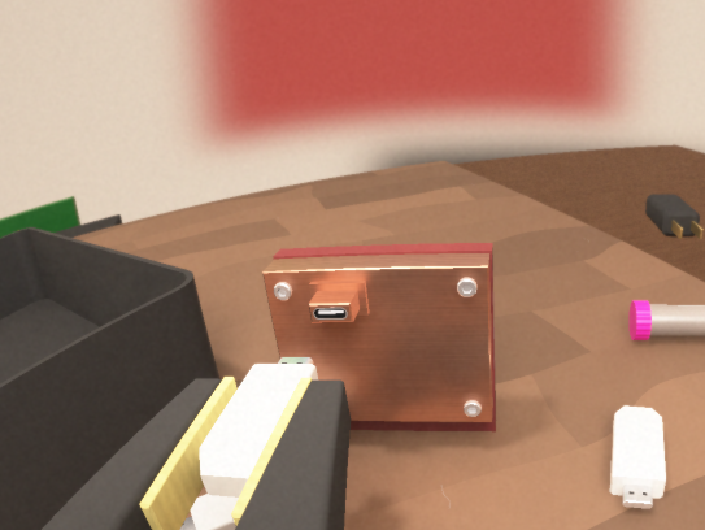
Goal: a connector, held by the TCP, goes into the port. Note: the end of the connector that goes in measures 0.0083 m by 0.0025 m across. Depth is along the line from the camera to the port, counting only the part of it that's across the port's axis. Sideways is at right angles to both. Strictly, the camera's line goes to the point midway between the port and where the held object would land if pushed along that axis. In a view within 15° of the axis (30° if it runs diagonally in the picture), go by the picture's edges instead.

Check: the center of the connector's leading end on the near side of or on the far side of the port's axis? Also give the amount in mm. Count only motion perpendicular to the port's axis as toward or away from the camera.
4.9 mm to the far side
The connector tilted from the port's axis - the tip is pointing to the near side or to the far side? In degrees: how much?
0°
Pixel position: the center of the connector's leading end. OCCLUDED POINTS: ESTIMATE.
(296, 361)
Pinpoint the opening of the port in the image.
(330, 313)
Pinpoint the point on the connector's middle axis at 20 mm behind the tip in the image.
(267, 411)
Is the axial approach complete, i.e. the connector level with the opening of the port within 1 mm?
No
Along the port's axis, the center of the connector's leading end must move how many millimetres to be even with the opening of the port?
17.7 mm
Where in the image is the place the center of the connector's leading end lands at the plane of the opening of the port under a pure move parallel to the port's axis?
(318, 325)
